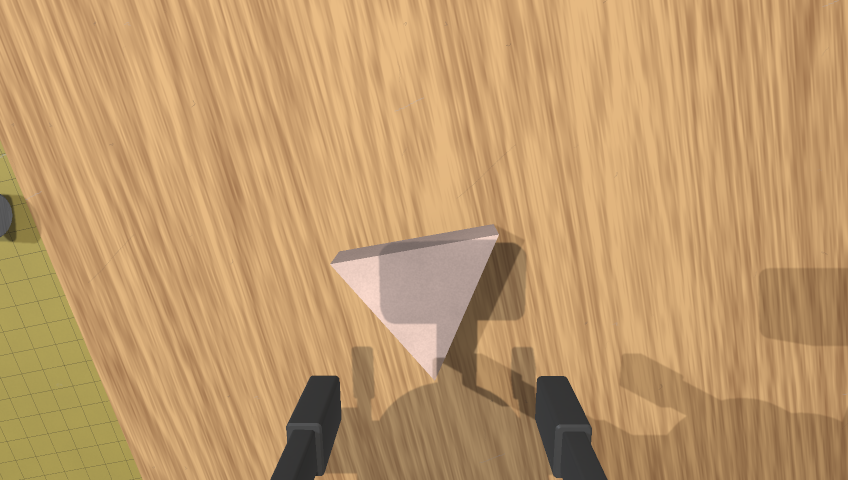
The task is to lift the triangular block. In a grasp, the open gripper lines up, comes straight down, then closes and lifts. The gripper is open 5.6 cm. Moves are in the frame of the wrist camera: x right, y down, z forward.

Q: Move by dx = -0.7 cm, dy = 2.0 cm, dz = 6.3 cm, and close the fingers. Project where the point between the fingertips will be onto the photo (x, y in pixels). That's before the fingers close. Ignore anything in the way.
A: (415, 398)

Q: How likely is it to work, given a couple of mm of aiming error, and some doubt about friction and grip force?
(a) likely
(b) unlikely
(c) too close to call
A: b
